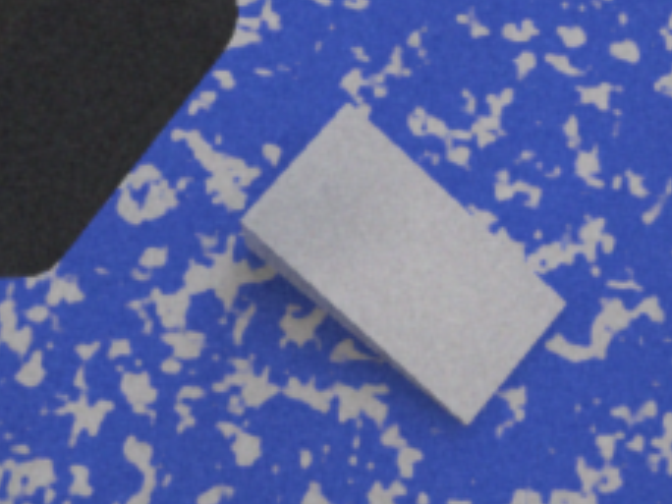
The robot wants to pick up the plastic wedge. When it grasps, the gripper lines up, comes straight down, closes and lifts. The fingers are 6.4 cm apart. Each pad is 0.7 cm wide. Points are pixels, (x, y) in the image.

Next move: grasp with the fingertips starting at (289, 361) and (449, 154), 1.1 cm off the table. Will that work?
Yes
